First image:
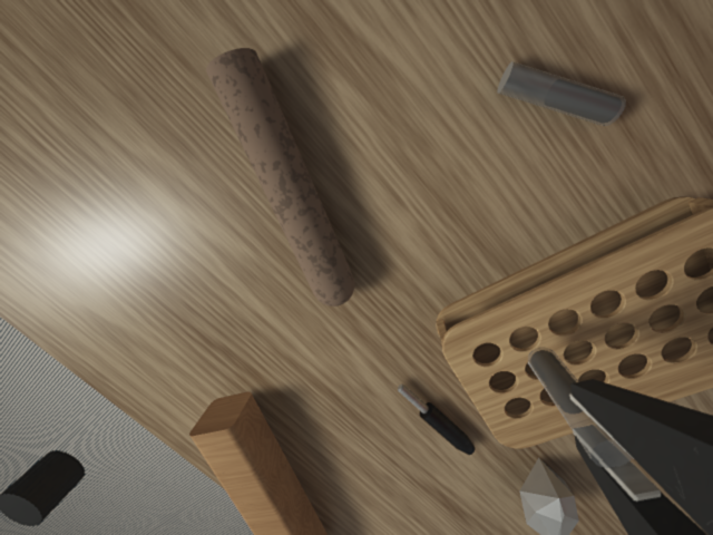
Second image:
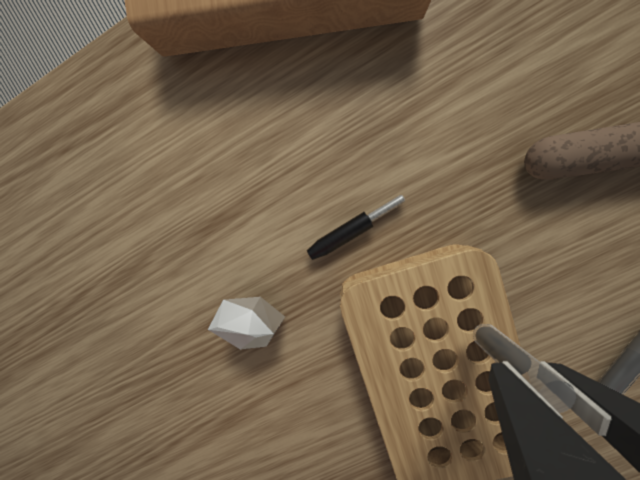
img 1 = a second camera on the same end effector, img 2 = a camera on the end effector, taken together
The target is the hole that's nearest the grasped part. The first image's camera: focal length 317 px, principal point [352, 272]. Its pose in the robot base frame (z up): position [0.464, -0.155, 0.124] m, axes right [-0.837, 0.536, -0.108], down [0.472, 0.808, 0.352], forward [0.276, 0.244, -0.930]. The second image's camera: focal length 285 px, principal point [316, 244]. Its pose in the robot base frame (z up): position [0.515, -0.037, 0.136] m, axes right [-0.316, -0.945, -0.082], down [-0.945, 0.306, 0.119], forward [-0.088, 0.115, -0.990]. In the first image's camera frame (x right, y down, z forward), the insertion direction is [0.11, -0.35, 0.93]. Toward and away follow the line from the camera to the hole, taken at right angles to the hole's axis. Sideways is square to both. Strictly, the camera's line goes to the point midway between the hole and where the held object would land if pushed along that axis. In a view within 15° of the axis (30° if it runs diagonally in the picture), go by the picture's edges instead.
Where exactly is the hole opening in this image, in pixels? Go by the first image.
[525, 339]
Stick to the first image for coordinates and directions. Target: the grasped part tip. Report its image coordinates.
[540, 357]
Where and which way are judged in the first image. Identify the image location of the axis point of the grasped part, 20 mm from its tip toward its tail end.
[573, 401]
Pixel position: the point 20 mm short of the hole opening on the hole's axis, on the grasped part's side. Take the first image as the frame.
[550, 375]
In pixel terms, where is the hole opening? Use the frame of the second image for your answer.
[470, 320]
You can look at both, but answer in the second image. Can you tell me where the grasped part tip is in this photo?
[483, 334]
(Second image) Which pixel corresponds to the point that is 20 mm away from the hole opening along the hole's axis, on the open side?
[496, 343]
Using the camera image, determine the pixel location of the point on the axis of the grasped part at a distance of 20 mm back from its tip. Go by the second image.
[516, 362]
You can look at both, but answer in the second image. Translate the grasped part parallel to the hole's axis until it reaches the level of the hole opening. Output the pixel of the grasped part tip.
[470, 322]
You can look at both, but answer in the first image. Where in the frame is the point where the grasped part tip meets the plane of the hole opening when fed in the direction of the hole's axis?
[527, 338]
